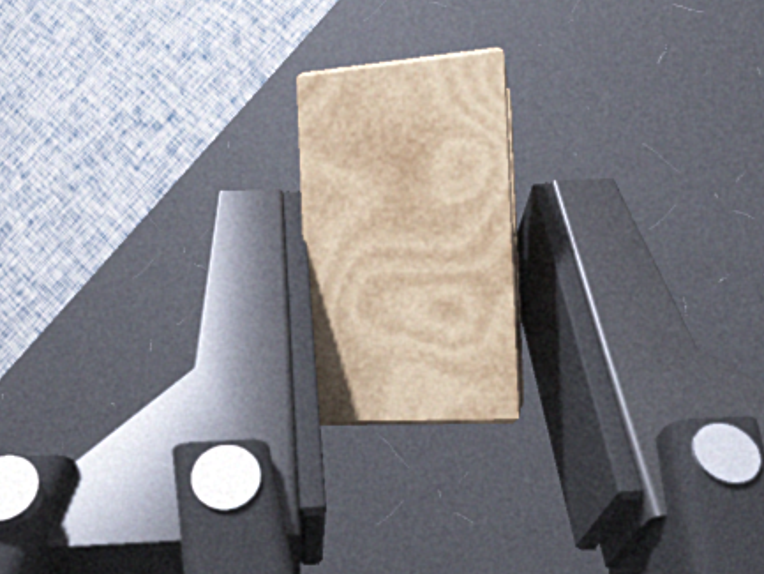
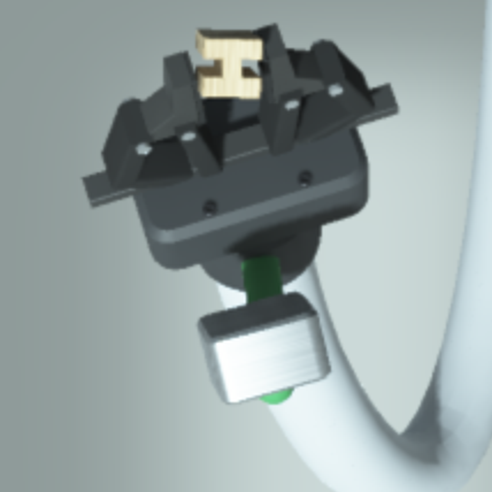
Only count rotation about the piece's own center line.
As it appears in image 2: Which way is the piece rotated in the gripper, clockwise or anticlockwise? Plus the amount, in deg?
18 degrees clockwise

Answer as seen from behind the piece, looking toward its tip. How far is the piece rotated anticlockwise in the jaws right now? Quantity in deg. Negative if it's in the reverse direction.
+18

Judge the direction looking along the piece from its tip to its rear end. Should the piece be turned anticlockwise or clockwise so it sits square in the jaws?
anticlockwise

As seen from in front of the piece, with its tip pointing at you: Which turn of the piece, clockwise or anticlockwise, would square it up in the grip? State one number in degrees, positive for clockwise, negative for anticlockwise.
-18
